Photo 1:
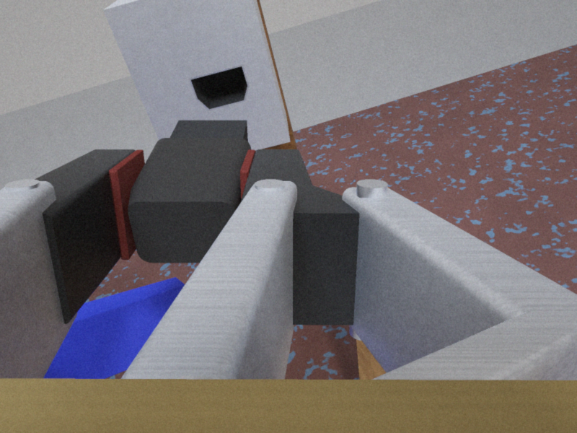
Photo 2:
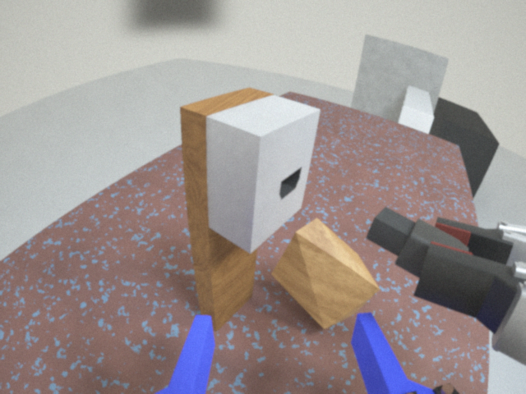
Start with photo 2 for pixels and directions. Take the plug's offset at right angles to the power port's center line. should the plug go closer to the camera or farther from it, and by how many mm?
closer to the camera, 0.6 mm
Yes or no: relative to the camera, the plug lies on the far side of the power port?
Yes
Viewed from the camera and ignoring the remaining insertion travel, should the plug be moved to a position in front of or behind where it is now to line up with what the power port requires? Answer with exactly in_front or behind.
in_front
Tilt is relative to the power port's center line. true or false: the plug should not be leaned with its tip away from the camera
true
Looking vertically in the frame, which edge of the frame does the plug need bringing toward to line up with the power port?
The bottom edge
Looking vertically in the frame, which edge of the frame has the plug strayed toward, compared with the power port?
The top edge
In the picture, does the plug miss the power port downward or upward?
It misses upward in the picture.
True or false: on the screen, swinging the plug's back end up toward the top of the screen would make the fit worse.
False
